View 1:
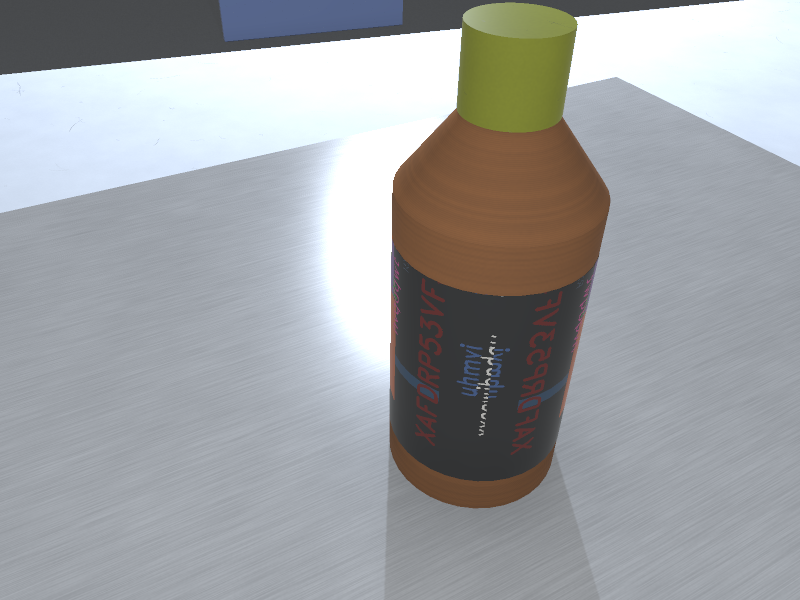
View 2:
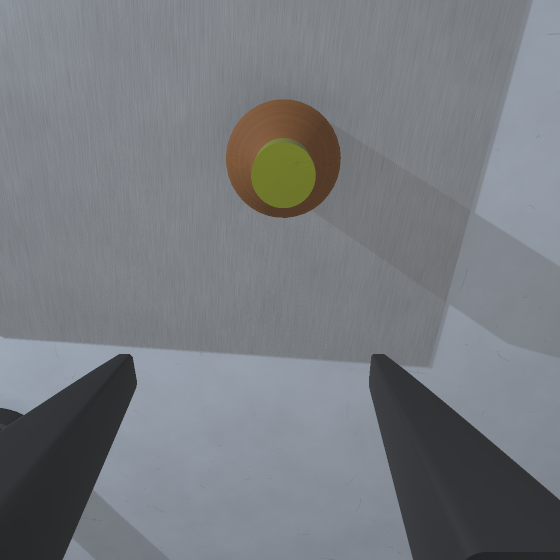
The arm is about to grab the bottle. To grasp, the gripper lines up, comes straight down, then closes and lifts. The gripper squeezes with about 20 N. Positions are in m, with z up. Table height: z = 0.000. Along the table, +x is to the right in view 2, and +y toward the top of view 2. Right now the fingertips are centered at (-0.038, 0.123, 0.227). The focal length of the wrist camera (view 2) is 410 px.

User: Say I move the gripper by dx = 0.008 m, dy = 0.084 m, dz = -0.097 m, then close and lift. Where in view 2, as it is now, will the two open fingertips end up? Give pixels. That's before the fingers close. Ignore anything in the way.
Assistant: (197, 88) and (362, 87)

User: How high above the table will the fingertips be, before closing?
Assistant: 0.130 m

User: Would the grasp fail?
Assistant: Yes.
